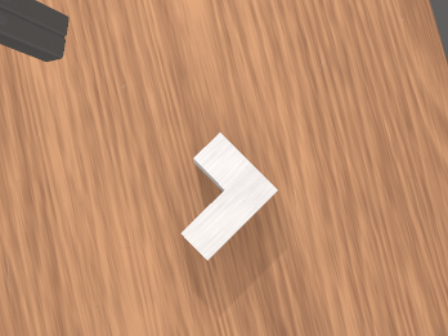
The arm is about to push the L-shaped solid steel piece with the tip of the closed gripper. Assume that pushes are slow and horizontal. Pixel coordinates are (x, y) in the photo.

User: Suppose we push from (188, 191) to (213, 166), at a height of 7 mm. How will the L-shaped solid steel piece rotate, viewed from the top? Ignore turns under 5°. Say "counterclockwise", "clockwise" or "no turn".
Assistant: clockwise
